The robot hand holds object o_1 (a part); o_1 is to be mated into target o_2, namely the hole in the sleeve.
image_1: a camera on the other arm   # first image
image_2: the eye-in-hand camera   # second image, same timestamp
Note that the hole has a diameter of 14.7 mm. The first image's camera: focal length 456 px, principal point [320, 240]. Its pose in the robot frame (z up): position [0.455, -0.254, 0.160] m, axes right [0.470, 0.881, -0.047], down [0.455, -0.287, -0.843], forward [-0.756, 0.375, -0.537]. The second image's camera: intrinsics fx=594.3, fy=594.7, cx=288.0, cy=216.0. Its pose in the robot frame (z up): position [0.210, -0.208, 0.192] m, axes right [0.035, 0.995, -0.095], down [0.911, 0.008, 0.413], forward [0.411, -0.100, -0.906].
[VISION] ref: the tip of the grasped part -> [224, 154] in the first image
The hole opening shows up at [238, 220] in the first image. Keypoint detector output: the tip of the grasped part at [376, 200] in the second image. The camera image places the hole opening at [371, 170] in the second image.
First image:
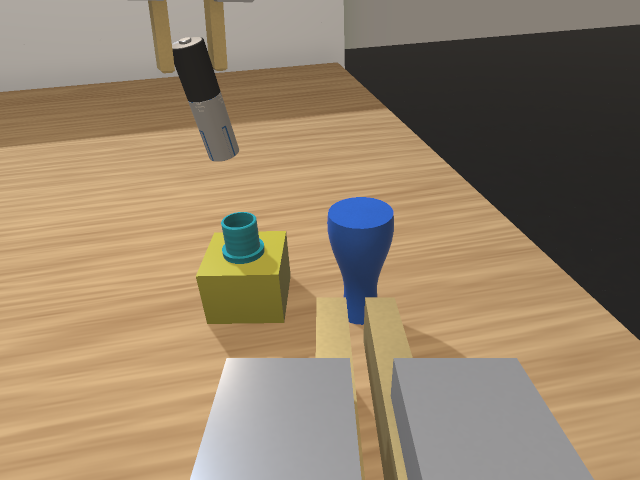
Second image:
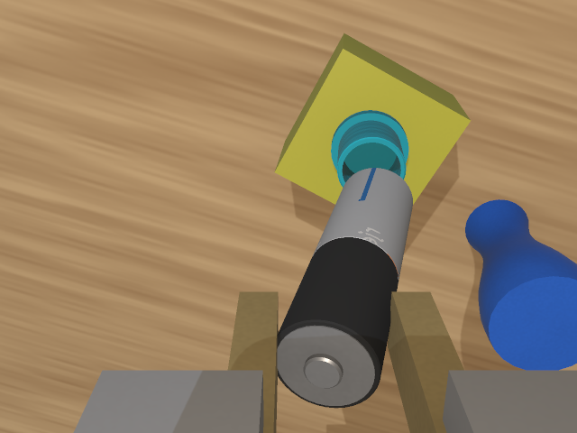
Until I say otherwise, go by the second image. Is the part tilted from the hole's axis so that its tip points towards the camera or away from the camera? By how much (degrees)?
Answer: 2° towards
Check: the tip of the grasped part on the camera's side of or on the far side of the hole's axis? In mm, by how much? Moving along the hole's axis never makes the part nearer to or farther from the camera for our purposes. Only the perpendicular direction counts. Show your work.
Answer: The second image: tip at [376, 200], hole at [371, 170]
The first image: tip at [224, 154], hole at [238, 220]
Let g be the gap along the axis, d the offset away from the second image's camera, and s the offset to the right in the second image
s ≈ 0.5 mm
In the second image it looks 6.0 mm out along the axis: 0.34 g + 0.94 d = 6.0
In the first image it looks 31.0 mm out along the axis: 0.88 g - 0.45 d + 0.18 s = 31.0
Solving: g = 32.4 mm, d = -5.3 mm
Final answer: 5.3 mm to the camera's side
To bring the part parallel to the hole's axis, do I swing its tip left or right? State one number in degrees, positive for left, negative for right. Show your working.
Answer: Tip at [376, 200]
50 mm back along its center line: [324, 367]
If it were straight, that would be at [392, 358]
The difference has a component of 69.8 px left
At about 8.02 px/mm, that's 69.8 / 8.02 = 8.7 mm
Its tail end leans asin(8.7 / 50) = 10° that way, so its tip points right
Final answer: 10
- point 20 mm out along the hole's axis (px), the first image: [232, 182]
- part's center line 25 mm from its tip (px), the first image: [206, 102]
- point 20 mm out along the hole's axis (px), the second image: [374, 201]
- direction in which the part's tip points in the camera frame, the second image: [0.26, -0.45, 0.85]
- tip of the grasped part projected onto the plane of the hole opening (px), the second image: [371, 149]
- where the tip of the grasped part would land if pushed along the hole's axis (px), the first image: [234, 215]
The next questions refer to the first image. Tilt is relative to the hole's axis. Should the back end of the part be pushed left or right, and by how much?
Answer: Right, 9°
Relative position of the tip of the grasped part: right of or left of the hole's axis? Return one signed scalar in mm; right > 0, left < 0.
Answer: -1.5
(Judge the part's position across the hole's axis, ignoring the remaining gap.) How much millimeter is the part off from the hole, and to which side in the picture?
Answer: 1.5 mm to the left
